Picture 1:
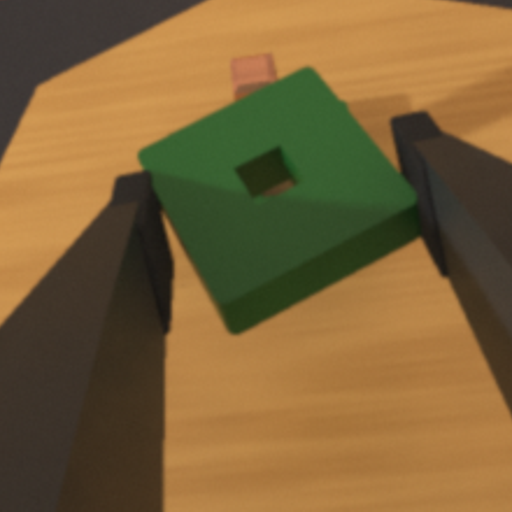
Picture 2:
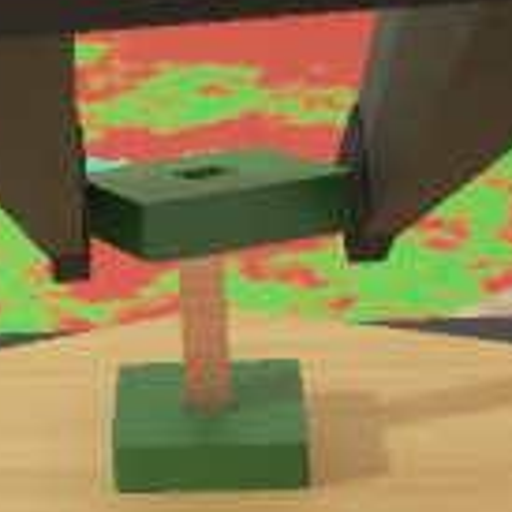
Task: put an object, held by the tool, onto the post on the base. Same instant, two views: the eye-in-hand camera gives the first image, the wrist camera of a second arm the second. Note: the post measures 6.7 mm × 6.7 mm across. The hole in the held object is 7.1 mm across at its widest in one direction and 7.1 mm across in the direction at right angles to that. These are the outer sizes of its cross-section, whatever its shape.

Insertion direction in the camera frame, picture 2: [0.10, 0.92, 0.37]
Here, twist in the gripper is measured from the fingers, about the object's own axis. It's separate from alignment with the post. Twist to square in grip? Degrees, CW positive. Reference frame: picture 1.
+18°
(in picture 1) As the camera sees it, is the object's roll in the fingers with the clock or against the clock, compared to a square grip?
against the clock
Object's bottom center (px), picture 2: x=210, y=230
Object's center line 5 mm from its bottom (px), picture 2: x=207, y=192
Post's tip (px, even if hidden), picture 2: x=198, y=185
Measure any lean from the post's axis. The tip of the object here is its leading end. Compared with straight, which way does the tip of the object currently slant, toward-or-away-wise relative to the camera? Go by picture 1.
Toward the camera
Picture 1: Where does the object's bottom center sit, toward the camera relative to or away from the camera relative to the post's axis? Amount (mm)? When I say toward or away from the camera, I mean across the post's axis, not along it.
Toward, 25.1 mm
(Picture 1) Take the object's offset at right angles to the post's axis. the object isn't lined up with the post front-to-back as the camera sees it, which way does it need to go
back, away from the camera
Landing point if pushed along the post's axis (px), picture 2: x=211, y=250
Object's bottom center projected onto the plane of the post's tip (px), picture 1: x=281, y=218
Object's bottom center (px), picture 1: x=278, y=209
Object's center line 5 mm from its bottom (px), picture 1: x=272, y=186
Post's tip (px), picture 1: x=252, y=70
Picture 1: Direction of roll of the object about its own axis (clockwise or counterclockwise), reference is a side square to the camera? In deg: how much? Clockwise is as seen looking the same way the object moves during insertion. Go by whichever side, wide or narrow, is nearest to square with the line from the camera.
Counterclockwise, 14°
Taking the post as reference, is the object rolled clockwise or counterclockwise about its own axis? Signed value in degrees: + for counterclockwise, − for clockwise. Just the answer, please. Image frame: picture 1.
23
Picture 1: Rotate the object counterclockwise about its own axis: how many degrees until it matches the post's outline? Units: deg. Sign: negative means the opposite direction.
-23
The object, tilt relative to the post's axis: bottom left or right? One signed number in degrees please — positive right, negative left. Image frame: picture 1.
1
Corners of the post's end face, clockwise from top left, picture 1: x=235, y=59, x=265, y=55, x=268, y=80, x=238, y=85
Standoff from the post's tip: 2.9 mm
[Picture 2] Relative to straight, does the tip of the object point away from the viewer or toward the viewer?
toward
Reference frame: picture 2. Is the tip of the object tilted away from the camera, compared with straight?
No
